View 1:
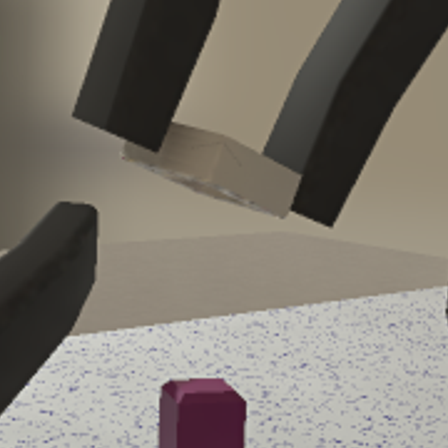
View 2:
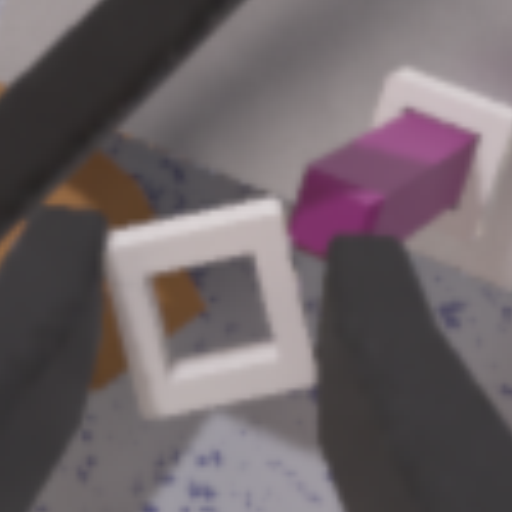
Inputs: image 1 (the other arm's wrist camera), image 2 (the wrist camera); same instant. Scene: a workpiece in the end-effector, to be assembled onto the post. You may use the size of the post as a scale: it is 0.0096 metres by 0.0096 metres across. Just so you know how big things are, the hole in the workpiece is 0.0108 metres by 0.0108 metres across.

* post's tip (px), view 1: (203, 385)
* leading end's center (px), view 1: (202, 188)
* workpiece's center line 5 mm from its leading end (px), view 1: (216, 153)
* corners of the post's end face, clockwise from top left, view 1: (170, 379), (220, 377), (236, 390), (184, 393)
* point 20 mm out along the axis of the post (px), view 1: (209, 240)
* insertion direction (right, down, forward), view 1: [-0.05, 1.00, 0.03]
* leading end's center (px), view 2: (212, 297)
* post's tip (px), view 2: (329, 222)
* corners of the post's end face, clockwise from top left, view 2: (309, 180), (369, 204), (349, 264), (290, 239)
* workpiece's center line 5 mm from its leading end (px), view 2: (210, 313)
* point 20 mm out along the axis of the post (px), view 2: (266, 262)
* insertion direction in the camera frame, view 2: [0.37, -0.12, 0.92]
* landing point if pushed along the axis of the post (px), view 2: (303, 239)
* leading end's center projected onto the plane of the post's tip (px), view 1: (193, 391)
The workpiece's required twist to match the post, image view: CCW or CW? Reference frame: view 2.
CW
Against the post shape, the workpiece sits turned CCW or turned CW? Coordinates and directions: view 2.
CCW
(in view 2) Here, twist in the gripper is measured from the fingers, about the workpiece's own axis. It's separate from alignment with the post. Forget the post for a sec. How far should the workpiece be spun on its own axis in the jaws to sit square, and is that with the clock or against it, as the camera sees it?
18 degrees with the clock
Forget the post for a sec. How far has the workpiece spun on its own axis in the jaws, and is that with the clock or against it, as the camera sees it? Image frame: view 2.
18 degrees against the clock
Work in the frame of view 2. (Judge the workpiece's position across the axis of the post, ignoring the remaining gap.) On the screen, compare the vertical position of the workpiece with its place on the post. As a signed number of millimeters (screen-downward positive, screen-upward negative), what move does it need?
-2 mm
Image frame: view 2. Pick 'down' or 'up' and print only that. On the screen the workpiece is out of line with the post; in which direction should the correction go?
up
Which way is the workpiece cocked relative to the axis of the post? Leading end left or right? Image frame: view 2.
left
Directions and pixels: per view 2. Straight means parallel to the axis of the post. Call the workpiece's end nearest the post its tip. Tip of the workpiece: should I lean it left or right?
Right.
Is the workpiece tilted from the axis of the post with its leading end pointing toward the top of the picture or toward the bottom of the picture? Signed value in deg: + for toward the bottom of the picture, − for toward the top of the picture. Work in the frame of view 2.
-3
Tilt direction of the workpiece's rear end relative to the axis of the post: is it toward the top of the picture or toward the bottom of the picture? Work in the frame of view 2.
down
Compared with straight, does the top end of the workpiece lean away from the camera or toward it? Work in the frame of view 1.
away
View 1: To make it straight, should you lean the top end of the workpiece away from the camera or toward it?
toward
